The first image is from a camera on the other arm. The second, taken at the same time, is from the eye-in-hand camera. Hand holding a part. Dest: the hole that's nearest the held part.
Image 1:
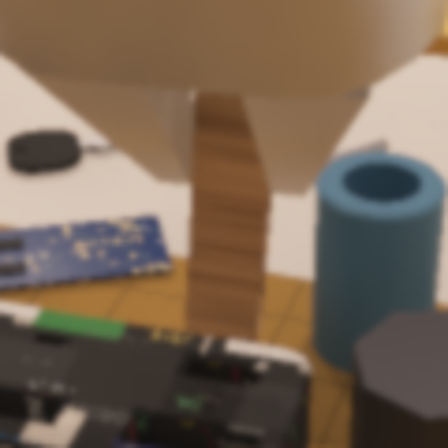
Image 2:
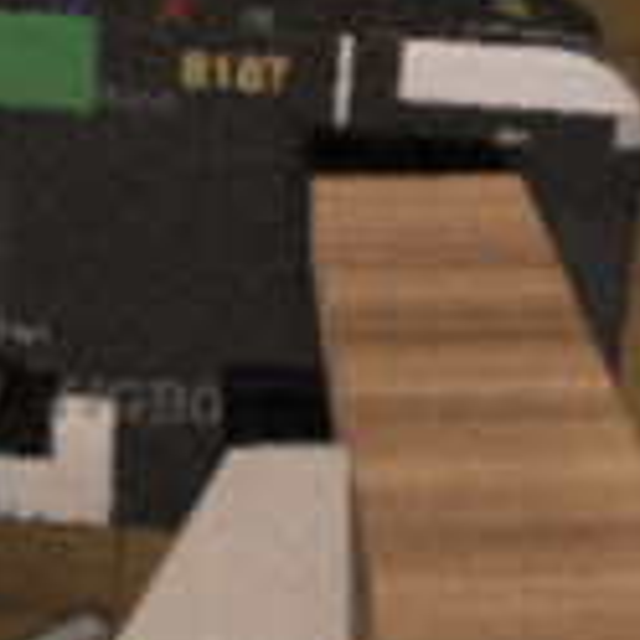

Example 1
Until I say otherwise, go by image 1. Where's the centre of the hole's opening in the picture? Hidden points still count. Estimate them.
[221, 368]
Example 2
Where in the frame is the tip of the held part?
[222, 330]
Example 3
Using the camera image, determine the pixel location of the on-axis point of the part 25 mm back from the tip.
[228, 246]
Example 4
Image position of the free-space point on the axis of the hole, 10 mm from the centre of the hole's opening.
[221, 336]
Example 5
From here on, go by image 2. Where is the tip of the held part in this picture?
[414, 211]
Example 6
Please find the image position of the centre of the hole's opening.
[409, 180]
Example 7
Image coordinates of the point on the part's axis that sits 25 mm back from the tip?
[450, 338]
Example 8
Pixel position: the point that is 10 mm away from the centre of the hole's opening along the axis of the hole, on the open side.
[413, 220]
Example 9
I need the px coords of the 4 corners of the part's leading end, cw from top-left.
[311, 177], [519, 174], [516, 244], [311, 248]
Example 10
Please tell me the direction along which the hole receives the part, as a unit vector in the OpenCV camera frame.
[0.00, -0.36, 0.93]
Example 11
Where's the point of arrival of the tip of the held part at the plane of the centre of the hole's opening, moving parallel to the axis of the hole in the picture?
[410, 167]
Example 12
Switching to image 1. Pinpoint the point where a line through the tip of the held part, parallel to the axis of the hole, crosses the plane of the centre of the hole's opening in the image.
[223, 366]
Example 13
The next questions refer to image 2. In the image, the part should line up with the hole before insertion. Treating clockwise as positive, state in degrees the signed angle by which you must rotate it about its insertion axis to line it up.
+4°
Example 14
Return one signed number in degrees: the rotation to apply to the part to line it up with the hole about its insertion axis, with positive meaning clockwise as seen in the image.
4
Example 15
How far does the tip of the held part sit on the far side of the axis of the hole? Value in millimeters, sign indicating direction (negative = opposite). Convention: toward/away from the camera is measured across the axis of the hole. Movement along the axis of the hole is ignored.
-1.2
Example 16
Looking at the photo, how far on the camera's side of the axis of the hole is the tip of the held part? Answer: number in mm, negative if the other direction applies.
+1.2
